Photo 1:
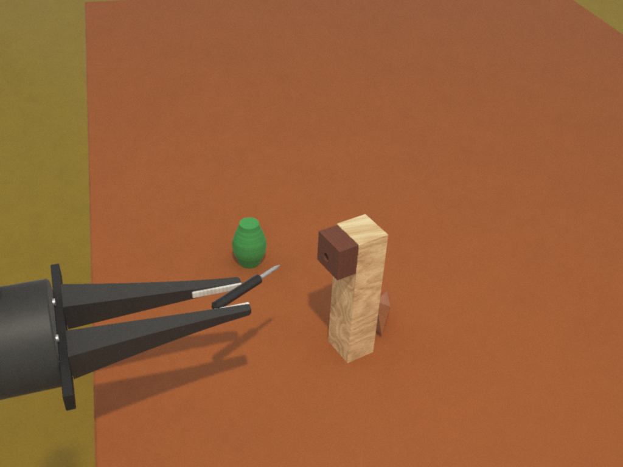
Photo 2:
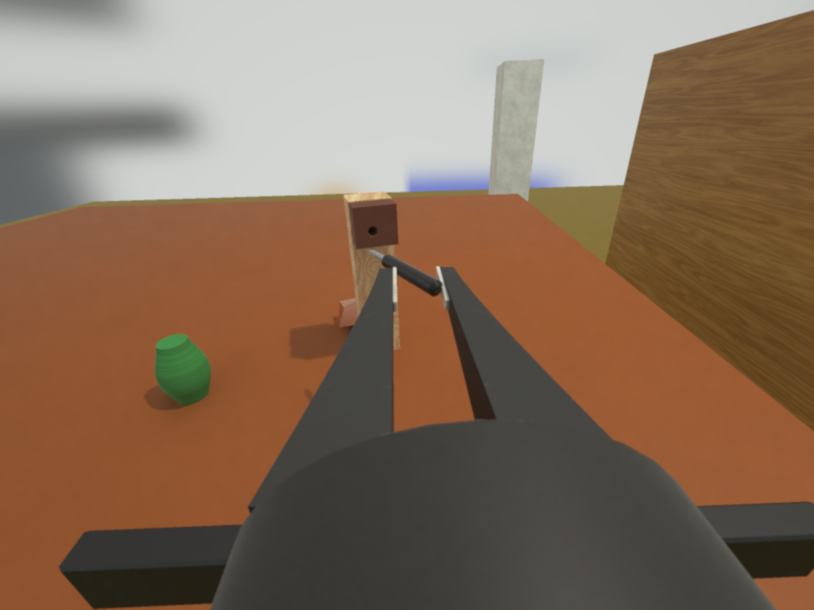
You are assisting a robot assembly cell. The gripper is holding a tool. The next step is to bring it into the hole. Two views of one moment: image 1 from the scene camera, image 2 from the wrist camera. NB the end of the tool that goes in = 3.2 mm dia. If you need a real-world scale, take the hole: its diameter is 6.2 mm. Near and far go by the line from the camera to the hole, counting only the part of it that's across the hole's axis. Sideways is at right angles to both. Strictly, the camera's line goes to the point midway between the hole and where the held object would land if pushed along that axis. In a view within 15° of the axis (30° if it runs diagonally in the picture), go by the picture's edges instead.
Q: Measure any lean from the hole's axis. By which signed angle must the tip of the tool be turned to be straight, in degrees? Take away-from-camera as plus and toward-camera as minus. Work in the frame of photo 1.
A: -13°

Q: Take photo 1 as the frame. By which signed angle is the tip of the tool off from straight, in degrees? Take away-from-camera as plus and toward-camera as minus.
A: +13°

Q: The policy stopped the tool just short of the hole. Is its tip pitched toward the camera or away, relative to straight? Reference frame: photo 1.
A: Its tip is pitched away from the camera.

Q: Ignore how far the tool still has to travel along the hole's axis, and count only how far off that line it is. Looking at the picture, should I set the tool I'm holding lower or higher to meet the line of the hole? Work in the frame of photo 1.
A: lower

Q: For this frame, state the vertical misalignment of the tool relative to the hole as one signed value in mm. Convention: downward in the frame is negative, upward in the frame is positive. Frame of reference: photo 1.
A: +5.7 mm

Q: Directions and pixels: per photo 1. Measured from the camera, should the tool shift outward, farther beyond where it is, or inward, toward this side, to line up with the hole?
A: Inward

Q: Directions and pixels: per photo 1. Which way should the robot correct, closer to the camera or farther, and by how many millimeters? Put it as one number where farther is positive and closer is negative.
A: -6.5 mm

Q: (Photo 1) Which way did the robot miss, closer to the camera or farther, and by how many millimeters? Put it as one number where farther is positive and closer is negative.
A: +6.5 mm

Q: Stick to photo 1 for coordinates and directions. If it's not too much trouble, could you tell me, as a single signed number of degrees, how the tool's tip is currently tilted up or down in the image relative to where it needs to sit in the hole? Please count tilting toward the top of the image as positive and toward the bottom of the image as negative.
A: +11°
